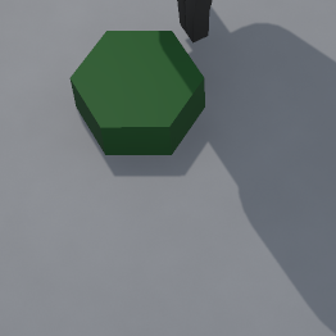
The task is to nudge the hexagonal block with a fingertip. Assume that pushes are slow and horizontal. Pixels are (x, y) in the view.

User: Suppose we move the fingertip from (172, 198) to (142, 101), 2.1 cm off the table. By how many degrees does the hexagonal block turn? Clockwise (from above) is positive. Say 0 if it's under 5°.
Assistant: 0
